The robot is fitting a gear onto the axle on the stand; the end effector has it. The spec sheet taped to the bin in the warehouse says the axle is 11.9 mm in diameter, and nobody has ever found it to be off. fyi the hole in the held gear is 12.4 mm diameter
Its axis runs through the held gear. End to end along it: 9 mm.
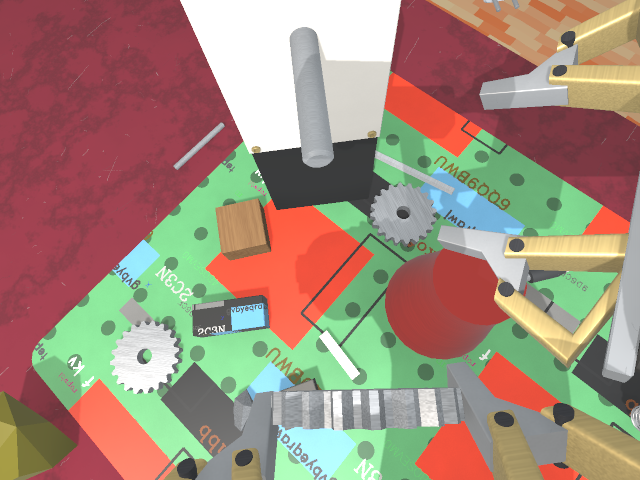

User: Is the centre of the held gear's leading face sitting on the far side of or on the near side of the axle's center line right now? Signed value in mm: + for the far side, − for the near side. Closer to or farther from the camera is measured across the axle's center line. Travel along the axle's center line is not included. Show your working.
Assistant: Leading end at (363, 389), axle at (318, 161)
Gap along the axis ≈ 81.2 mm
Pushed straight on, it lands at (332, 160)
Its miss has a component of 0.8 px to the far side
Scale that way ≈ 1.33 px/mm
Offset = 0.8 / 1.33 = 0.6 mm
So: +0.6
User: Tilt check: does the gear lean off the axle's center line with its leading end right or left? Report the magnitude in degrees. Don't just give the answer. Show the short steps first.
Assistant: Leading end at (363, 389)
10 mm back along its center line: (365, 425)
If it were straight, that would be at (368, 424)
The difference has a component of 2.7 px left
At about 3.3 px/mm, that's 2.7 / 3.3 = 0.8 mm
Its back end leans asin(0.8 / 10) = 5° that way, so its leading end points right
So: right, 5°
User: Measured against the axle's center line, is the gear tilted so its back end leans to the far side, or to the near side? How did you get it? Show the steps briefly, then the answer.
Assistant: If it were straight, the gear would be seen about 94° from end-on
It's seen about 90° from end-on
Its back end leans 94 - 90 = 4° to the near side, so its leading end points to the far side
So: near side
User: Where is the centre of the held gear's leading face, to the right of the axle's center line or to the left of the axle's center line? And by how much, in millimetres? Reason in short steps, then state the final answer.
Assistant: Leading end at (363, 389), axle at (318, 161)
Gap along the axis ≈ 81.2 mm
Pushed straight on, it lands at (332, 160)
Its miss has a component of 13.8 px right
Scale that way ≈ 2.66 px/mm
Offset = 13.8 / 2.66 = 5.2 mm
So: right, 5.2 mm
